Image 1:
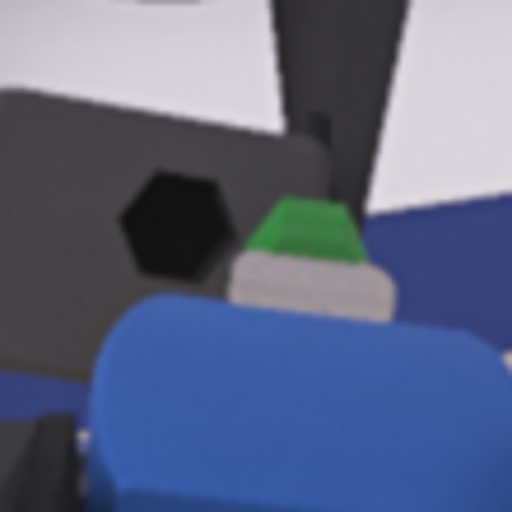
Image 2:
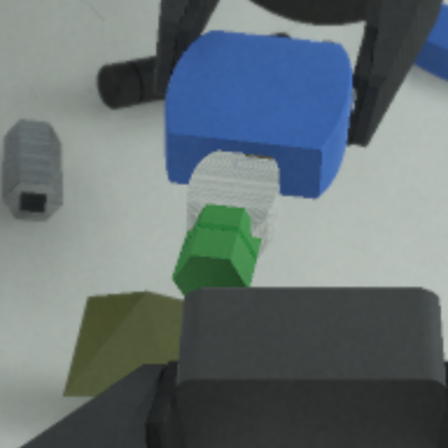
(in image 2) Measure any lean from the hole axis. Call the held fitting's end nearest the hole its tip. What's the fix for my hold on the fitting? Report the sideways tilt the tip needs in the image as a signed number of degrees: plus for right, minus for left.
7°
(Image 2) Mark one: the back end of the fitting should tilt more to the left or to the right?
left
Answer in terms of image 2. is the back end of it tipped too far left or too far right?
right
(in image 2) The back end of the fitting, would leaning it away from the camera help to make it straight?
No
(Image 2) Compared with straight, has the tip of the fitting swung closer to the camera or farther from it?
closer
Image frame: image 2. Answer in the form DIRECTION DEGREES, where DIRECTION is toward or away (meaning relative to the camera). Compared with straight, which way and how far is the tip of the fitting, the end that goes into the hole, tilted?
toward 14
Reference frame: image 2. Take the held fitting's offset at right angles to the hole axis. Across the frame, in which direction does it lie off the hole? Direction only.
left
